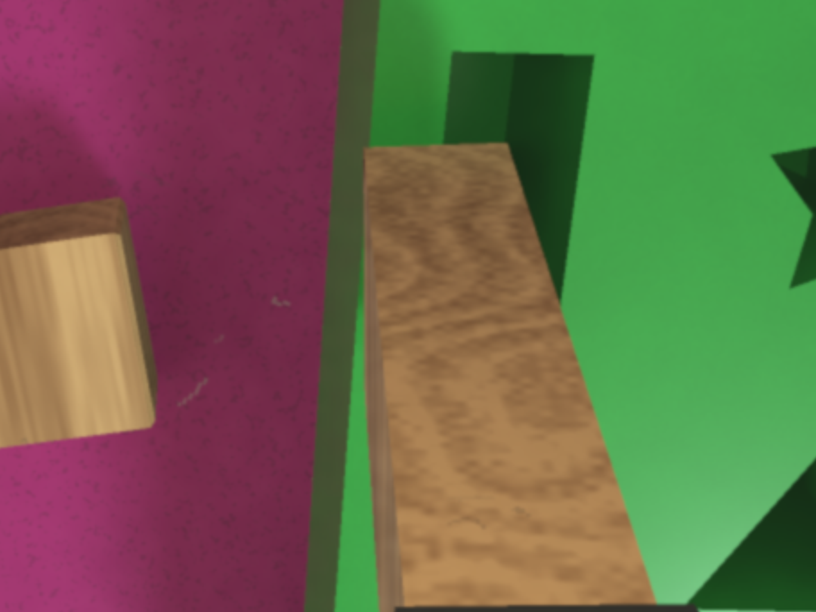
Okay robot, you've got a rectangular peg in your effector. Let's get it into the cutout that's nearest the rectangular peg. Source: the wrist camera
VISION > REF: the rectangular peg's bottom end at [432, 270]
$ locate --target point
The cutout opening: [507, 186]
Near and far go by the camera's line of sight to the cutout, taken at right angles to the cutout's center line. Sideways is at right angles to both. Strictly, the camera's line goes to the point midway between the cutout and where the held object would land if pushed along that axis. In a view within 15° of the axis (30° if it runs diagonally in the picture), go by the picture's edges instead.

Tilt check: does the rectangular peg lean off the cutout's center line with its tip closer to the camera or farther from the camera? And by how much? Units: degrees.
Closer, 1 degree
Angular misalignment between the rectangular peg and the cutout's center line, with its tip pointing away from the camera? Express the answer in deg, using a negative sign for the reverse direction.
-1
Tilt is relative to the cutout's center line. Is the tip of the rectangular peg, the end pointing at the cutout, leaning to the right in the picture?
Yes
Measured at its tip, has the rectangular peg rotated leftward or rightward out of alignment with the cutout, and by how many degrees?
Rightward, 4°
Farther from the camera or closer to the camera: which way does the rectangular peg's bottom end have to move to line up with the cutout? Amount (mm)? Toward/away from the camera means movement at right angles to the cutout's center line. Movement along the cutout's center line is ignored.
Closer, 3 mm
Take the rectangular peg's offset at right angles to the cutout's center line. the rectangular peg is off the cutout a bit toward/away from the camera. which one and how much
away, 3 mm
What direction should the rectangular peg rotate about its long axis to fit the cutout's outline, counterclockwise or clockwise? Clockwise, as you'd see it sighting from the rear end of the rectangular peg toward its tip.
Clockwise
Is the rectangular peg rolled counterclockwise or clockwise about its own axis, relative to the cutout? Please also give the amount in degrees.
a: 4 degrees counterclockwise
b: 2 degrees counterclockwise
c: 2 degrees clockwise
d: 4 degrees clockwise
a
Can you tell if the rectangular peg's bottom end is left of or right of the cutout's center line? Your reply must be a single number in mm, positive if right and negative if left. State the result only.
-13
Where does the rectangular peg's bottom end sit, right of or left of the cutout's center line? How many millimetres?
Left, 13 mm
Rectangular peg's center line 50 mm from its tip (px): [467, 481]
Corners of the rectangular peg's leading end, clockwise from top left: [369, 151], [499, 147], [489, 381], [370, 383]
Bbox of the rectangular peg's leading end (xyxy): [369, 147, 499, 383]
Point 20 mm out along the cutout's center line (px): [537, 240]
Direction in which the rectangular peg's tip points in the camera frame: [0.06, -0.49, 0.87]
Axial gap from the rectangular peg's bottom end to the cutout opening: 8 mm
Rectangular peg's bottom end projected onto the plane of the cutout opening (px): [424, 247]
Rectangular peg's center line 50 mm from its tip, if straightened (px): [497, 458]
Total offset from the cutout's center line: 13 mm
